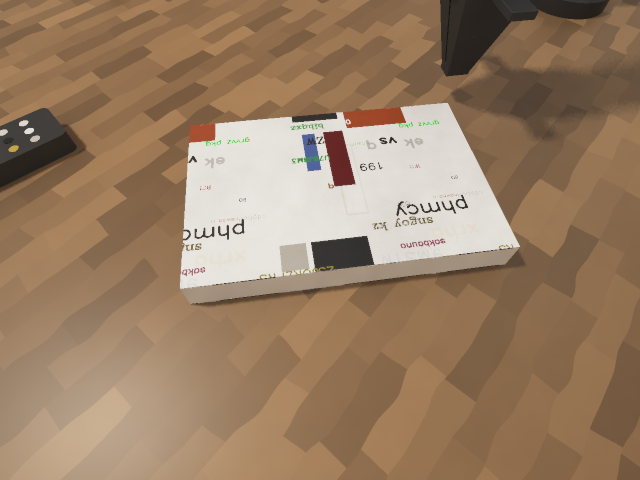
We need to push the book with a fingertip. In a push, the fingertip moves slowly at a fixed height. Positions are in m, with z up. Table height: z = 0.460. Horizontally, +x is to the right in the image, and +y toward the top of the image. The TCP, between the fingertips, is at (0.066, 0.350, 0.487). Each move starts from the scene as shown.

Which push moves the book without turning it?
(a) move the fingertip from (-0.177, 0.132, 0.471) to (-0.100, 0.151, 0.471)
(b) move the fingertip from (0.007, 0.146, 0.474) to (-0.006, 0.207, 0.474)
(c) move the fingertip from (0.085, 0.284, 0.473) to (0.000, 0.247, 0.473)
(c)

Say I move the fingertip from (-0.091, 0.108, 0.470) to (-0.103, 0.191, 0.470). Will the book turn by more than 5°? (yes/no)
yes

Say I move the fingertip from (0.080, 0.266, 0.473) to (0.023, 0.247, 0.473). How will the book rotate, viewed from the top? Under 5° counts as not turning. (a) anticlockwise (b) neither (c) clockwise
b

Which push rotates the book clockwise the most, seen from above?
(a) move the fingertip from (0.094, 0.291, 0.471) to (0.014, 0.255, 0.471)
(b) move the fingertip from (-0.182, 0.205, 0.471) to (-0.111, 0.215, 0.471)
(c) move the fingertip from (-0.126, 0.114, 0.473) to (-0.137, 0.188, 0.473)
(c)

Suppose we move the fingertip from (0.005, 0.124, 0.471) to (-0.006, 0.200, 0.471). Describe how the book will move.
It slides, and turns counterclockwise by about 10° (seen from above).

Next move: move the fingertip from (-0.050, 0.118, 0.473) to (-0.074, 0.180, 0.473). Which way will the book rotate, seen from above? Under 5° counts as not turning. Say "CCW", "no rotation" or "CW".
CW

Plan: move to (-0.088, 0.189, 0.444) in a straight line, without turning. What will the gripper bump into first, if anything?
The book

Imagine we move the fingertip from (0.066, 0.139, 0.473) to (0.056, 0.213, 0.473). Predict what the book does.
It slides, and turns counterclockwise by about 20° (seen from above).

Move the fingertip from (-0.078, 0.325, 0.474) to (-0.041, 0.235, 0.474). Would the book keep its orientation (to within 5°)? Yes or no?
Yes
